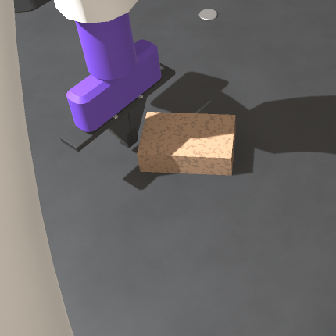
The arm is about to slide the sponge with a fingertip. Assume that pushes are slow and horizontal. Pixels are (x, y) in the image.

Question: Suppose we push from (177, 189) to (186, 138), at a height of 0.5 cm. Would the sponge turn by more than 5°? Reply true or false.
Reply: true
